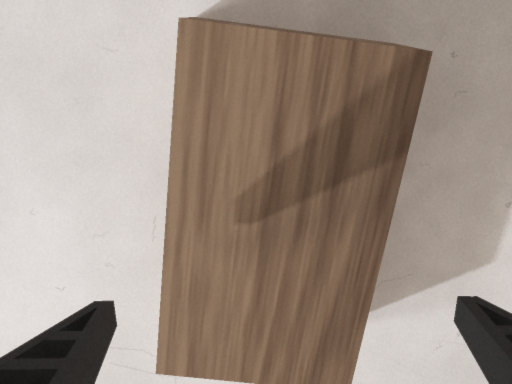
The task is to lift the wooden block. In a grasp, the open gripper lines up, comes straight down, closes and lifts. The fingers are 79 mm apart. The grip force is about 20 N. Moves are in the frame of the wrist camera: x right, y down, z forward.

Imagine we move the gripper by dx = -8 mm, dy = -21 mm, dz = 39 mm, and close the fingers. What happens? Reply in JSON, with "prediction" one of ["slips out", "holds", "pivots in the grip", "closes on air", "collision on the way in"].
{"prediction": "holds"}

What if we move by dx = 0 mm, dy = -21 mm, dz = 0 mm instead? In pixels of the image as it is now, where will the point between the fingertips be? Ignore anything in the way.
(285, 218)

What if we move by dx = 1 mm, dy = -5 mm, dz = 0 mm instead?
(290, 289)

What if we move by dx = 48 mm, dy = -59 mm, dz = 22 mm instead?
(452, 79)

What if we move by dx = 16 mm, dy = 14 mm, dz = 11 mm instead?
(344, 355)
